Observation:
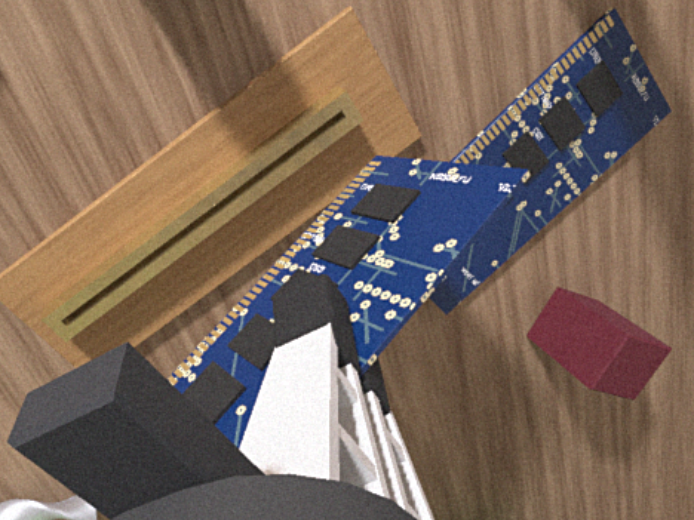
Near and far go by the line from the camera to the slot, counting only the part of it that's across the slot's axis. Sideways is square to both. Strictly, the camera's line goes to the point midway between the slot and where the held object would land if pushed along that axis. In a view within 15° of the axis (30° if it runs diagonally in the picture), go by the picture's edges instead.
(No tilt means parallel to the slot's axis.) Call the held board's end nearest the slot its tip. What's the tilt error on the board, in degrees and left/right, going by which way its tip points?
20° left
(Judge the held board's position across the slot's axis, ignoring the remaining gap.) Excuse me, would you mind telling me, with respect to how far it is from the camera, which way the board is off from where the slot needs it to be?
Too far from the camera
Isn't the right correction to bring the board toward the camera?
Yes
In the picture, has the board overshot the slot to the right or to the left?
It has overshot to the right.
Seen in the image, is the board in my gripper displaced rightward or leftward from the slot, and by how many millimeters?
Rightward, 5.4 mm
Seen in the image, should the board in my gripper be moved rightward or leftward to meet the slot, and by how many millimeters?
Leftward, 5.4 mm
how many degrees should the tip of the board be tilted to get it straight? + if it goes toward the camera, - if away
+4°
